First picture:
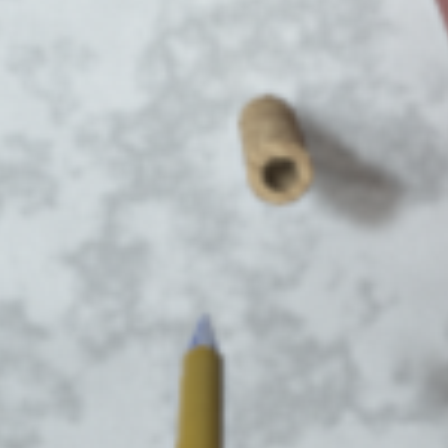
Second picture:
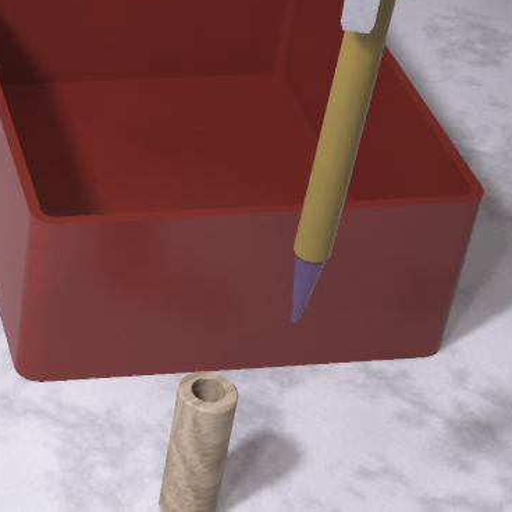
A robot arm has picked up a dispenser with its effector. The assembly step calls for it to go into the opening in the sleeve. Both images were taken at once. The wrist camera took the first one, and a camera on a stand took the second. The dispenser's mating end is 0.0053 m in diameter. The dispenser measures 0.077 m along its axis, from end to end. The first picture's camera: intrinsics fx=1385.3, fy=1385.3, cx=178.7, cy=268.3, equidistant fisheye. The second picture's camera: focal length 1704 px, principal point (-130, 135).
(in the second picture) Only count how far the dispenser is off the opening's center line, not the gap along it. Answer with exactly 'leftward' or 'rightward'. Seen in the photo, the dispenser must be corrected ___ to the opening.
leftward
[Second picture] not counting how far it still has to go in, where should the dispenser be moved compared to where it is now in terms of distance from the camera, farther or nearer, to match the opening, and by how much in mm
farther, 13.3 mm
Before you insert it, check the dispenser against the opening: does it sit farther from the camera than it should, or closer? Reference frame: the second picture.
Closer
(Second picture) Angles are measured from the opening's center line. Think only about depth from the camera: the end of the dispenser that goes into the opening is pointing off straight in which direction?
Away from the camera
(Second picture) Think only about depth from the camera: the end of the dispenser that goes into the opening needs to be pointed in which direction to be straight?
Toward the camera
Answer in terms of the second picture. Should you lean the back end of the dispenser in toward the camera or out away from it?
away
